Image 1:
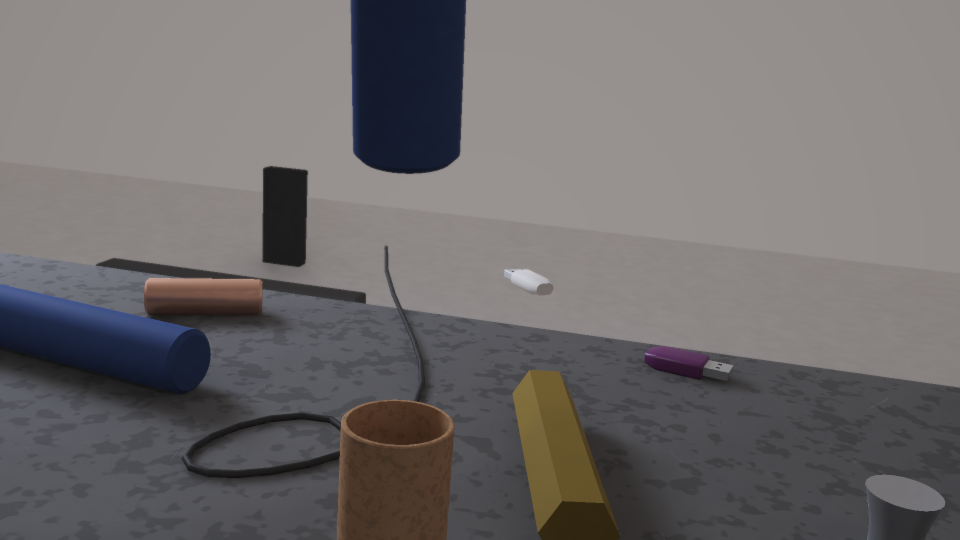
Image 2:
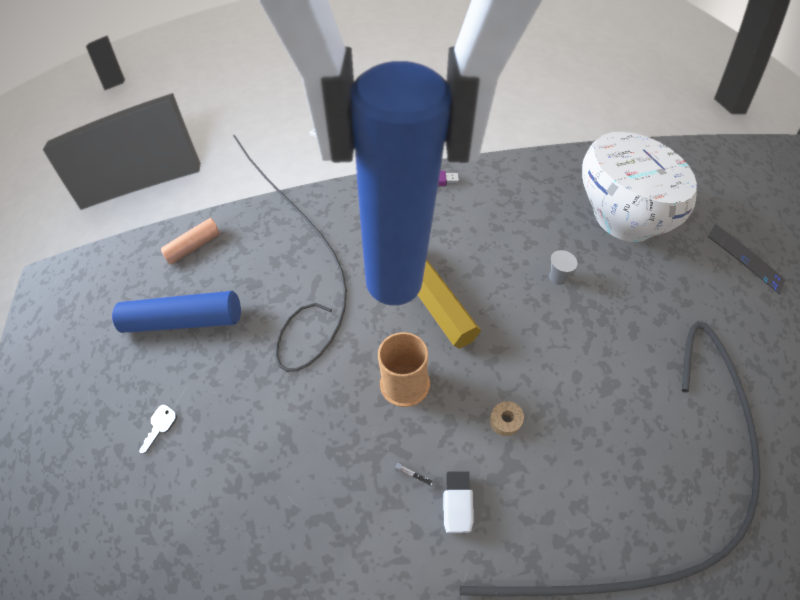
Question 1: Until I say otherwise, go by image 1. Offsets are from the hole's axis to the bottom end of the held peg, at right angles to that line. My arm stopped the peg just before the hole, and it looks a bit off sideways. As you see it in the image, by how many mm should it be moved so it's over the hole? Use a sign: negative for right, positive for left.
-1 mm
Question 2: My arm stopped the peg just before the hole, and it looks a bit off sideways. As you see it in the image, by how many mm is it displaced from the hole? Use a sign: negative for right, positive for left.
+1 mm
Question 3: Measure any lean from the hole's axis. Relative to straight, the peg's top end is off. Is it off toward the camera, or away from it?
toward
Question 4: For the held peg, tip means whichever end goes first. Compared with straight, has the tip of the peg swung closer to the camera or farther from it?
farther
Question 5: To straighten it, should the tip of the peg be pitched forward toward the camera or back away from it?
The tip should be pitched forward toward the camera.
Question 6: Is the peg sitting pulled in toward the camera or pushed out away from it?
Pushed out away from the camera, 1 mm.
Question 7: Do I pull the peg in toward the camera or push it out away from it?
Pull it in toward the camera, 1 mm.
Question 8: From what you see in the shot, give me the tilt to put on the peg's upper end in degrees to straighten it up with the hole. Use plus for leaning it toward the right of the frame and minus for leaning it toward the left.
2°
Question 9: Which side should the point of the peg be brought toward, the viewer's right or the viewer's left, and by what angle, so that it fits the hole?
The viewer's left, 2°
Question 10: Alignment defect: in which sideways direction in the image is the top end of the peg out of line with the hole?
Left
